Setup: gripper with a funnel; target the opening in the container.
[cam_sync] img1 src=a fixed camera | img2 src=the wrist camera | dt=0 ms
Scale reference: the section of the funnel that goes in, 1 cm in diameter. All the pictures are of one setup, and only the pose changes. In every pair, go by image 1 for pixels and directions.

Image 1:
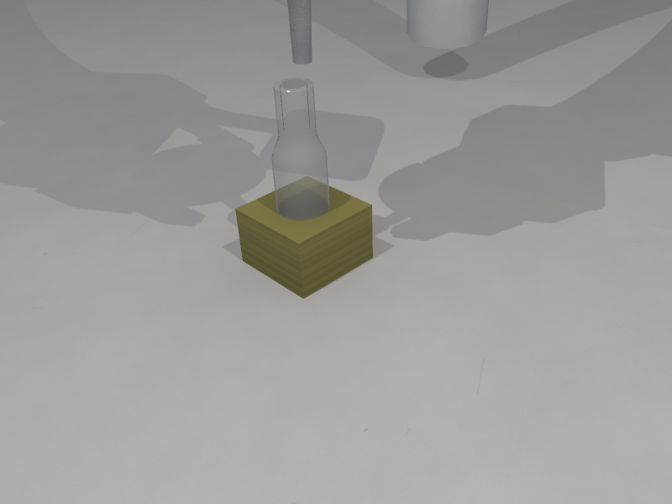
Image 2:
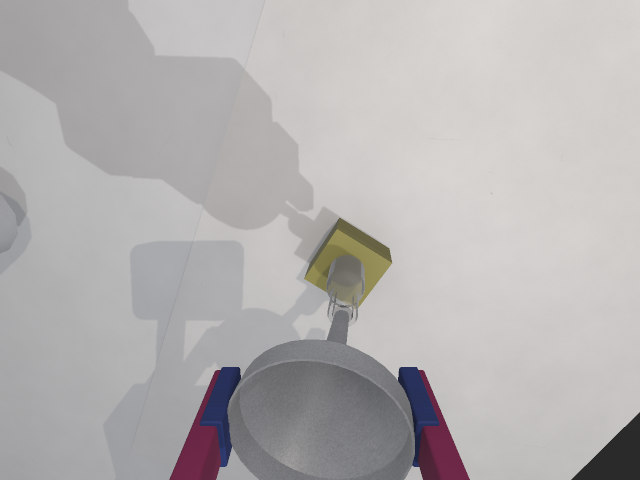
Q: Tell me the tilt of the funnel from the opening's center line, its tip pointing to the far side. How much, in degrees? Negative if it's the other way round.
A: -3

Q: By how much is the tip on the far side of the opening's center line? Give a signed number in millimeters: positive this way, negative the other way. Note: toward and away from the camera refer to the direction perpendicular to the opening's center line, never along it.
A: -2
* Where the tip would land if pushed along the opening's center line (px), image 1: (304, 84)
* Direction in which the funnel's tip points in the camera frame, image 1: [0.04, 0.86, 0.50]

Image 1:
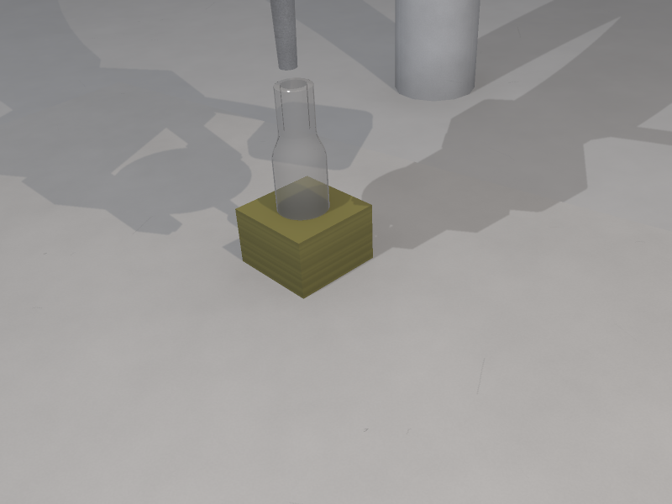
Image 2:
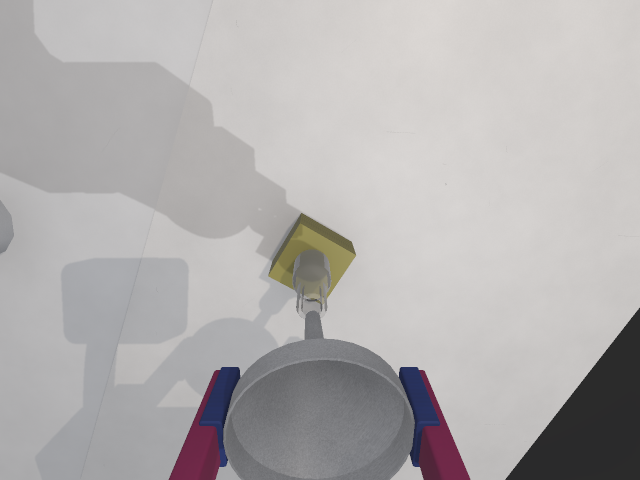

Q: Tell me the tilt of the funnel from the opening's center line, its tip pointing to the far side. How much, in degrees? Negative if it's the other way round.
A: 2
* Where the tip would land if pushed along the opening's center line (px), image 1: (289, 84)
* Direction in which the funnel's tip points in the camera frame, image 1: [0.06, 0.82, 0.57]
